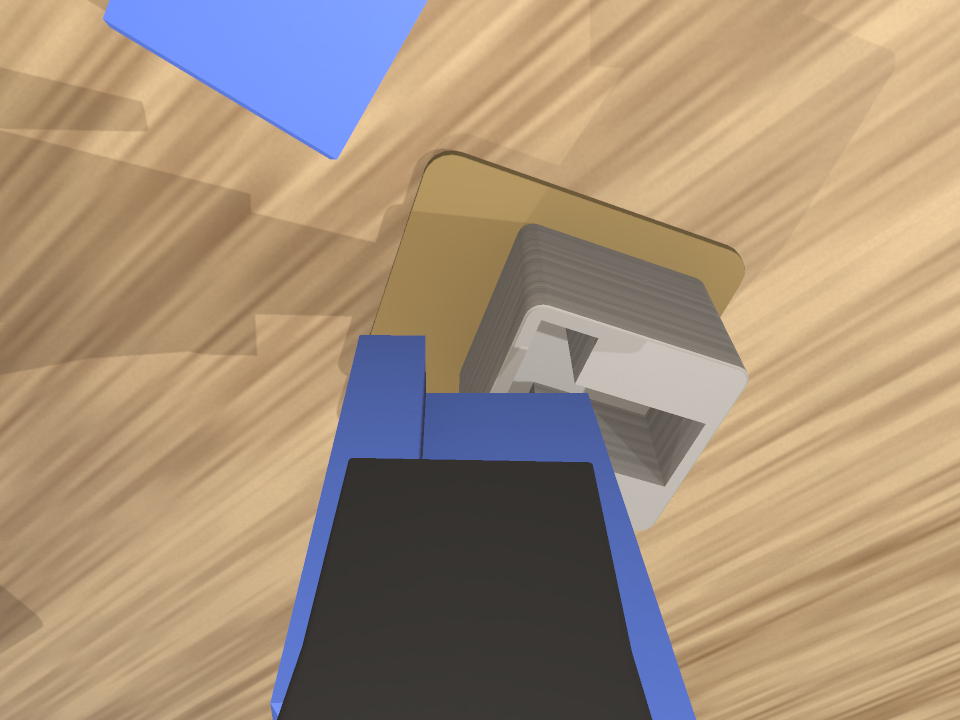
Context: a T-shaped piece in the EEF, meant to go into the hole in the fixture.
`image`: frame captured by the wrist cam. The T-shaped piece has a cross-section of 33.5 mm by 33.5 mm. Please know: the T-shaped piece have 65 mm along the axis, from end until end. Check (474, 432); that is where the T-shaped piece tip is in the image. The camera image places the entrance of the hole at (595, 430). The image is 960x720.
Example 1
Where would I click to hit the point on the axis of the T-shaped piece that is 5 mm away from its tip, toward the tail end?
(475, 450)
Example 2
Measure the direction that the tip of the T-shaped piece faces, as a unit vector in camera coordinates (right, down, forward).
[-0.03, -0.44, 0.90]
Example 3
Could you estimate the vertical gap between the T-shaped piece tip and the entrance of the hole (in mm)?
11
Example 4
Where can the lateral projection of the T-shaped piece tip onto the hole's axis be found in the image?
(604, 473)
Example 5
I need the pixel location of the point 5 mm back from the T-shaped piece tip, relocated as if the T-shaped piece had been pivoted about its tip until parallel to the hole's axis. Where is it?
(474, 453)
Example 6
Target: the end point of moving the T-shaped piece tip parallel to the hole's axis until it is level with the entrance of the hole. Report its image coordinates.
(475, 390)
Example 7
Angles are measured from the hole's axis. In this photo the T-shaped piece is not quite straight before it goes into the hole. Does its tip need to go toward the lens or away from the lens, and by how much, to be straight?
Toward the lens, 7°
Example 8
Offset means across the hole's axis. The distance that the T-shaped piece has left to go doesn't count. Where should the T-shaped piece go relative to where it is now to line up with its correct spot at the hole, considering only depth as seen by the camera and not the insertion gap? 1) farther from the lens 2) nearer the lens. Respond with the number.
1
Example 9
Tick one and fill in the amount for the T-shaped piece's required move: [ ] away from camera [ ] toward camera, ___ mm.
Away from camera, 10 mm
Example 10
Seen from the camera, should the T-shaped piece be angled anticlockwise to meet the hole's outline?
No
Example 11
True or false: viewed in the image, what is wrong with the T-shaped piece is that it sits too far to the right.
False
